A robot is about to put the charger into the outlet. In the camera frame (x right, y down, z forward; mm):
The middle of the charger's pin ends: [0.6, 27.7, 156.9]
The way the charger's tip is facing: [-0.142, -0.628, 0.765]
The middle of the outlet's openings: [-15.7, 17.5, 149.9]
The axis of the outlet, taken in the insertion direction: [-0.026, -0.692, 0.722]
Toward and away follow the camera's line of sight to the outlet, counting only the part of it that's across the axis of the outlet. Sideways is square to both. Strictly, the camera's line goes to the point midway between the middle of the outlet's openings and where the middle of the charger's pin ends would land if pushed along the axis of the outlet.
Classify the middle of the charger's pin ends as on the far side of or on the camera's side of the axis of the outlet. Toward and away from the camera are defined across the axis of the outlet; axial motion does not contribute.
Far side
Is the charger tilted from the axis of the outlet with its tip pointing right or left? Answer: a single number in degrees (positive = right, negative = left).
-6
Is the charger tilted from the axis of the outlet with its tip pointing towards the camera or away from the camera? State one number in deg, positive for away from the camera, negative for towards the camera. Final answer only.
5
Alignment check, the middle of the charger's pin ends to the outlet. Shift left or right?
Left
